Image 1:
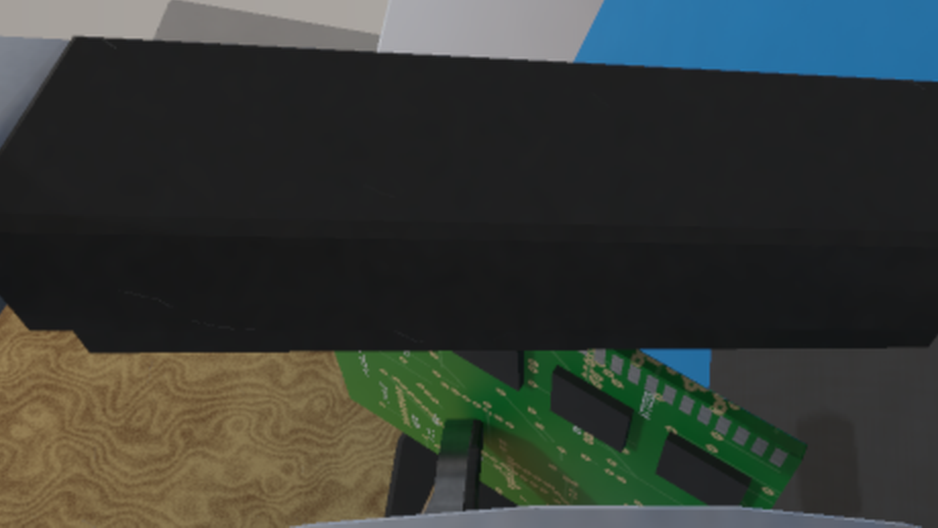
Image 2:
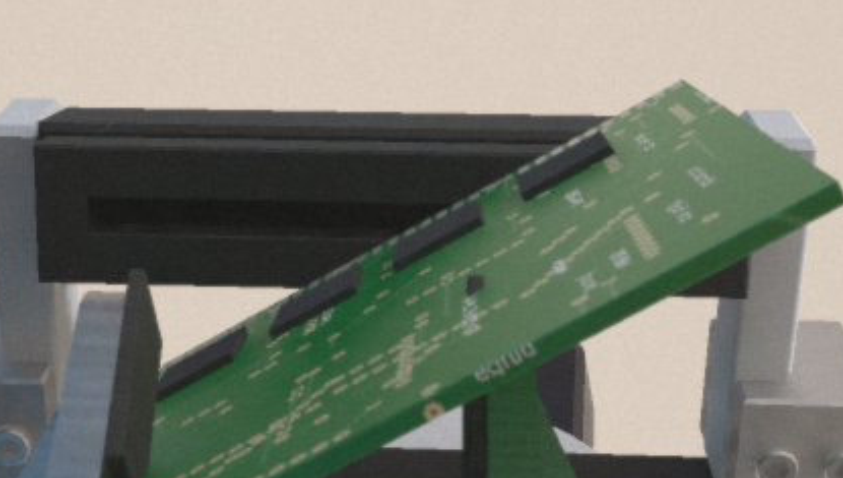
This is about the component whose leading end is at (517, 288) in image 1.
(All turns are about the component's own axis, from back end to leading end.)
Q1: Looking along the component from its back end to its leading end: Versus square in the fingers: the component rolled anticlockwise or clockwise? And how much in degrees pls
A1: 30° anticlockwise

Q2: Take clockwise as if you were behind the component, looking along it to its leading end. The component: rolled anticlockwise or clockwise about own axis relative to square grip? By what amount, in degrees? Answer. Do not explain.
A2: 30° anticlockwise

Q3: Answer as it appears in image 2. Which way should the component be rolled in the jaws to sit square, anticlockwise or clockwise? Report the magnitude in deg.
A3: 30° clockwise

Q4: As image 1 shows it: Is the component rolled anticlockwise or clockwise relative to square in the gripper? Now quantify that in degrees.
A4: 30° clockwise
